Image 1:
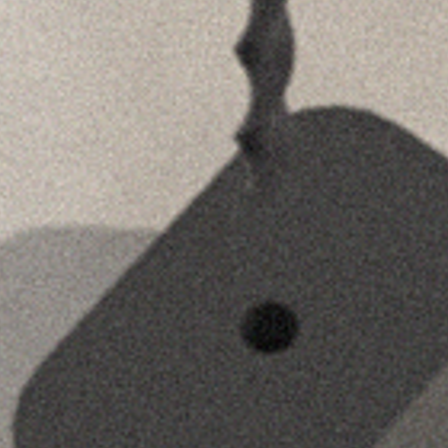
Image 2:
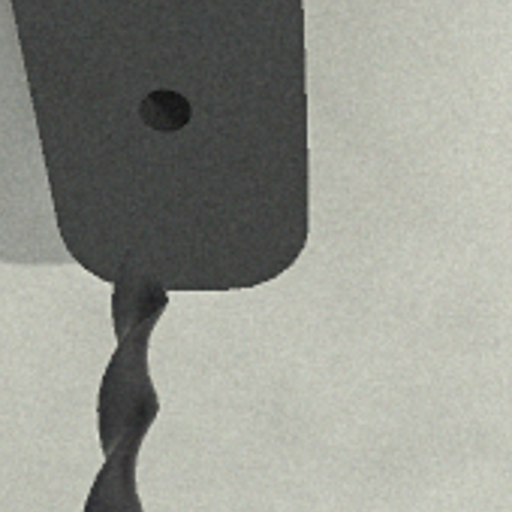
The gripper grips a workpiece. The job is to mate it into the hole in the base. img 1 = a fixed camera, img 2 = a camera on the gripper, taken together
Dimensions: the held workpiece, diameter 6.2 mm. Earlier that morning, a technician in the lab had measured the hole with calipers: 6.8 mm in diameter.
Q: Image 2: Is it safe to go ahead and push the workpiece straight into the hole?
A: Yes. It's lined up and straight, so push it straight in.
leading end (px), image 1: (262, 182)
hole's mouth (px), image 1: (269, 327)
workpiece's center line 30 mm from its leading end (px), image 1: (264, 13)
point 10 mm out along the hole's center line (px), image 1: (267, 283)
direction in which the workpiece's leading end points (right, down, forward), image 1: [-0.02, 0.40, 0.92]
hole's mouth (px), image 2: (165, 111)
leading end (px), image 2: (143, 270)
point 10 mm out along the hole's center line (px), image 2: (159, 156)
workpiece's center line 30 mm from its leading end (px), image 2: (119, 484)
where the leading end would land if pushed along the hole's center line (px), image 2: (163, 111)
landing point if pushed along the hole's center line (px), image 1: (267, 326)
